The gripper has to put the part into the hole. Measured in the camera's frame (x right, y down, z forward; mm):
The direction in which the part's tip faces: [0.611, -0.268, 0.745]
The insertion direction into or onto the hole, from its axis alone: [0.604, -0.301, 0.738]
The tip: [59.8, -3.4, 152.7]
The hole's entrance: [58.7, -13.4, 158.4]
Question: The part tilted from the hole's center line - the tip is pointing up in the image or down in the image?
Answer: Down

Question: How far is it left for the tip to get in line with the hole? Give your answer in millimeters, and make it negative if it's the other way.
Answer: 6.3

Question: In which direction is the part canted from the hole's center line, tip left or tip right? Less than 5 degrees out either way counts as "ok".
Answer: ok

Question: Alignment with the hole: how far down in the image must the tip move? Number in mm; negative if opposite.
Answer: -7.1
